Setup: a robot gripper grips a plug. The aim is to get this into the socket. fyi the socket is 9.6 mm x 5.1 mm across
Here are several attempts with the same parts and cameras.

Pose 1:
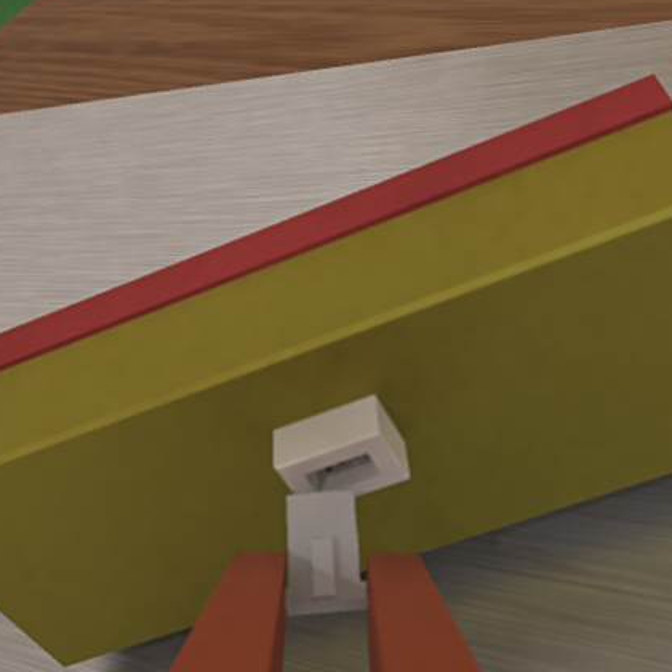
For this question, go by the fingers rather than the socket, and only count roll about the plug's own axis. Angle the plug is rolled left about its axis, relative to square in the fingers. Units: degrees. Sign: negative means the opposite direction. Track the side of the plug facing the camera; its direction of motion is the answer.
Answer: 5
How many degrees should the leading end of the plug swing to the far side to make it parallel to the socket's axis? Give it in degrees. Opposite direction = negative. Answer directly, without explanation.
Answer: 17
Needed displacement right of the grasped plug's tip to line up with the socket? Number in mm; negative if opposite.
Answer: 3.2
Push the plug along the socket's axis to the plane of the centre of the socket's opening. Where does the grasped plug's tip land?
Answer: (320, 485)

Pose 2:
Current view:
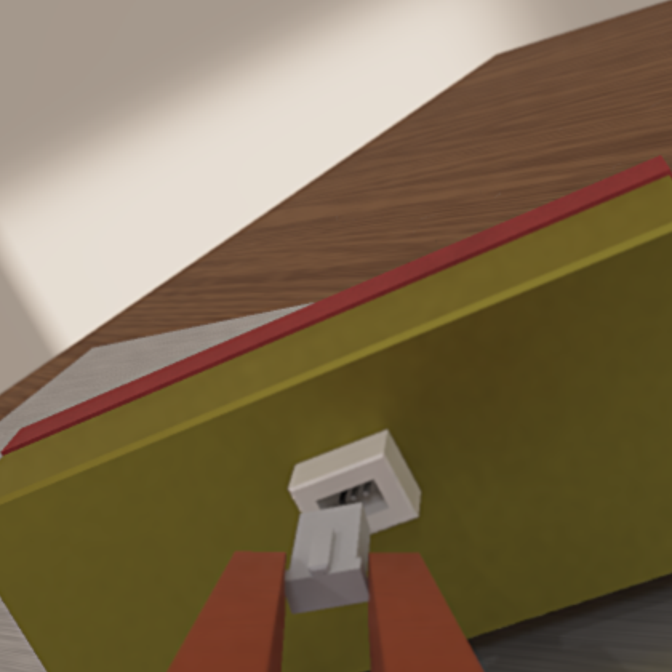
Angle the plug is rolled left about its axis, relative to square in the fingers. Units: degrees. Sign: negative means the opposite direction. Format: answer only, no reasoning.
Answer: 16
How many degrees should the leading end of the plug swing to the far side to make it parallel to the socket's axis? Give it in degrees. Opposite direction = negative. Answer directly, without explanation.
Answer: 1
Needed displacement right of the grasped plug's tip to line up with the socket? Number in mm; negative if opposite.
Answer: 1.9
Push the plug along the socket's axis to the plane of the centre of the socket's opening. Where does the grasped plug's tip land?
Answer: (339, 503)

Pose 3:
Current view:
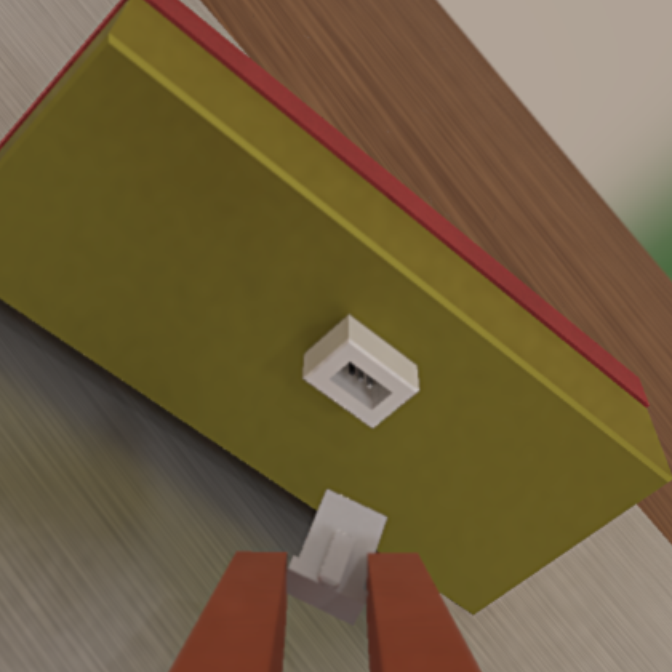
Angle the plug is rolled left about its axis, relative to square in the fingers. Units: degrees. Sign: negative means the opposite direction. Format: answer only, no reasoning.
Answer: -15
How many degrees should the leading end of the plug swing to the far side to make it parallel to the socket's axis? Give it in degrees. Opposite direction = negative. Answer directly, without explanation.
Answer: 3
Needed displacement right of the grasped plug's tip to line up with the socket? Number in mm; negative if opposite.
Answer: 1.2
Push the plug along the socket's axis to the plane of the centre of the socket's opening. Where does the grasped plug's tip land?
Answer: (353, 383)

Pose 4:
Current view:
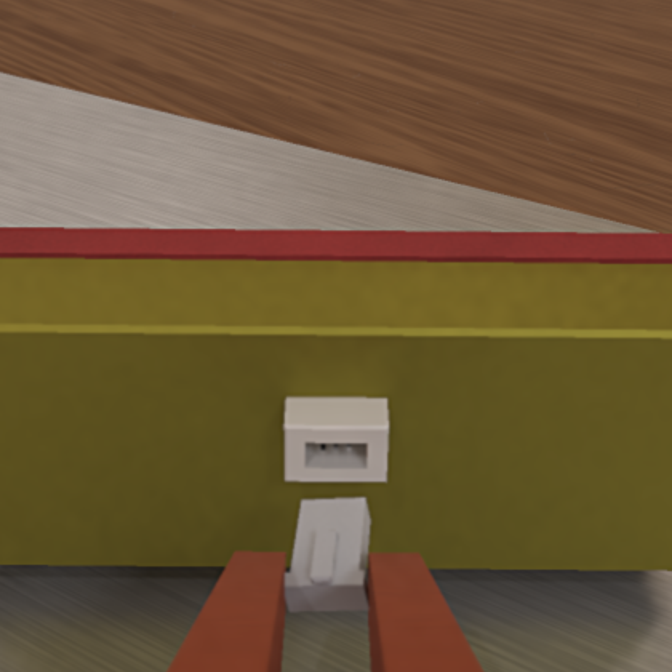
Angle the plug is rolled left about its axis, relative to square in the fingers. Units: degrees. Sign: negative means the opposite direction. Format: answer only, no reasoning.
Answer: 10
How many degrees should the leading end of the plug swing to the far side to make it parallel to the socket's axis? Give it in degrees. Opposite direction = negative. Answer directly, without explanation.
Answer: 4
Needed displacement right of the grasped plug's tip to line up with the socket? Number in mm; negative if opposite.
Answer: 0.0
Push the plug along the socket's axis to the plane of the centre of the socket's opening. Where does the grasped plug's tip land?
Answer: (336, 446)

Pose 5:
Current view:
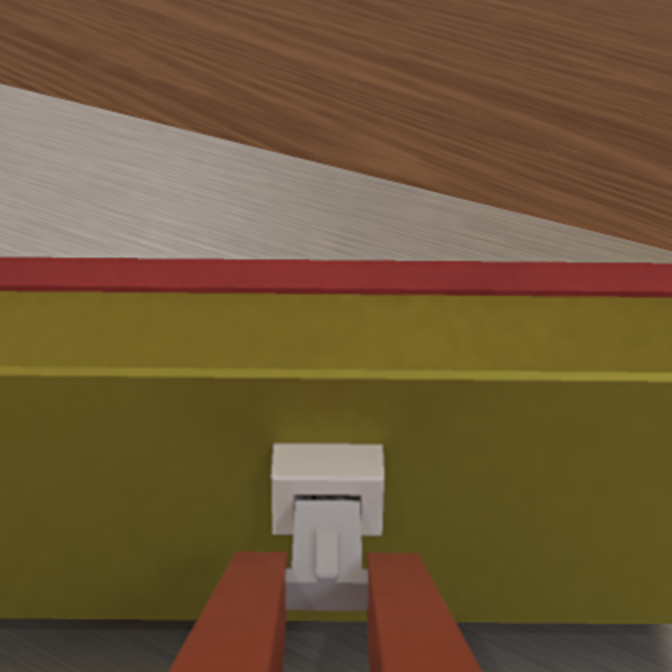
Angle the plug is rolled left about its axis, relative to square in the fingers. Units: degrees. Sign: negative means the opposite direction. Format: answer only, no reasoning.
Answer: 0
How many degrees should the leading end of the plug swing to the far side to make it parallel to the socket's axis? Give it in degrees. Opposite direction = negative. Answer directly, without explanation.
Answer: 0
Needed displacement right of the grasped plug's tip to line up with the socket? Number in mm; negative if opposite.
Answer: 0.0
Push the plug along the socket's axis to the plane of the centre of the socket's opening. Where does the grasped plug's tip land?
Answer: (327, 508)

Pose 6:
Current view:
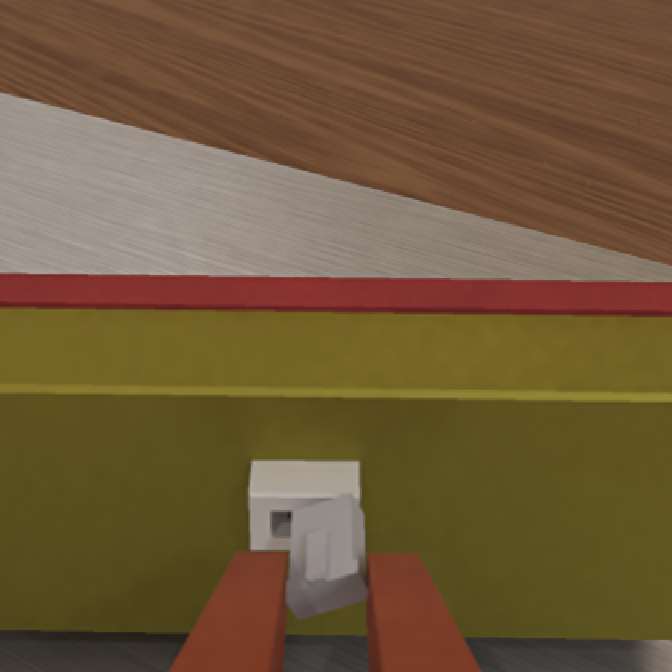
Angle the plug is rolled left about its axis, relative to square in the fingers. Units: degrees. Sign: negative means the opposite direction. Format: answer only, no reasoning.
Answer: 24
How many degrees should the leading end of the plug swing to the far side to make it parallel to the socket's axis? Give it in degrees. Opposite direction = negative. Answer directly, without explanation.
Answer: 0
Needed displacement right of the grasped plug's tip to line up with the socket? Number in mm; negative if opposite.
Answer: -3.3
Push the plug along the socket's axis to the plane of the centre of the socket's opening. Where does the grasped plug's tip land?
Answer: (328, 506)

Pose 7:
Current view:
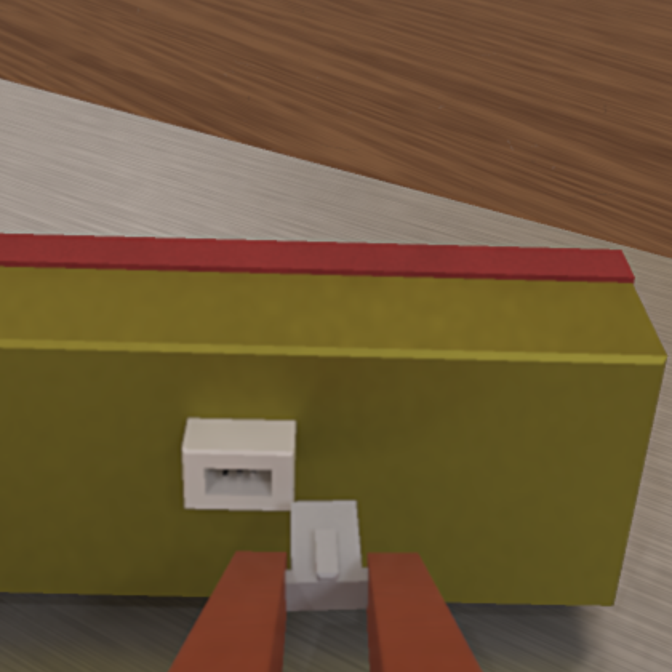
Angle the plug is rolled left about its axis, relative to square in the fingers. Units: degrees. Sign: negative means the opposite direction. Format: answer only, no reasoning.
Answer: 0
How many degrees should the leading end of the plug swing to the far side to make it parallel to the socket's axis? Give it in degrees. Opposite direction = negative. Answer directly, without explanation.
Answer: -1
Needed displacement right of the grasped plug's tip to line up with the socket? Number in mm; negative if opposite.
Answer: -12.2
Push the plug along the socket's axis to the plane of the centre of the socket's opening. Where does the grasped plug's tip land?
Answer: (323, 495)

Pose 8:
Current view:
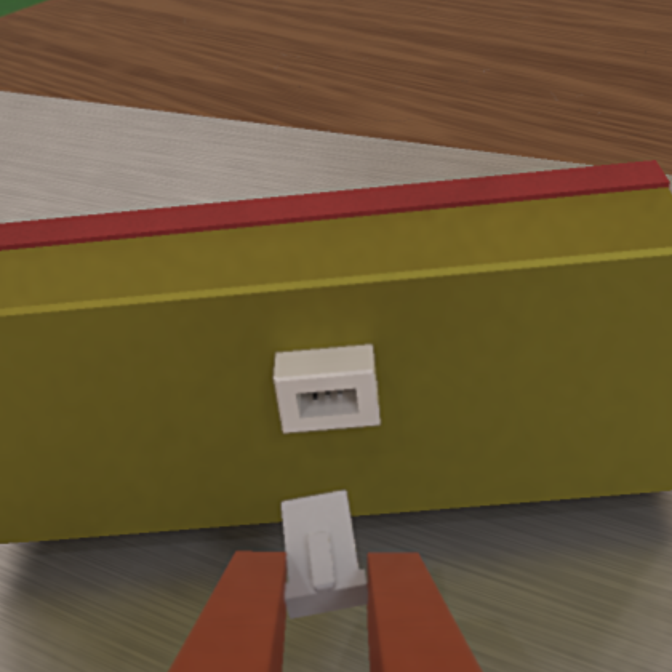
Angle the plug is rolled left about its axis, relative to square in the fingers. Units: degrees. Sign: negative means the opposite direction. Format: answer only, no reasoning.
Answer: 7
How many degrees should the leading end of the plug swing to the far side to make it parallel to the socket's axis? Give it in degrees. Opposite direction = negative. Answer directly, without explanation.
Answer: 11
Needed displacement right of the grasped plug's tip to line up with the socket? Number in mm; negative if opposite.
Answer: 1.5
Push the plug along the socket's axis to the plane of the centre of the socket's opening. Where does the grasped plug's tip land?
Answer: (317, 403)
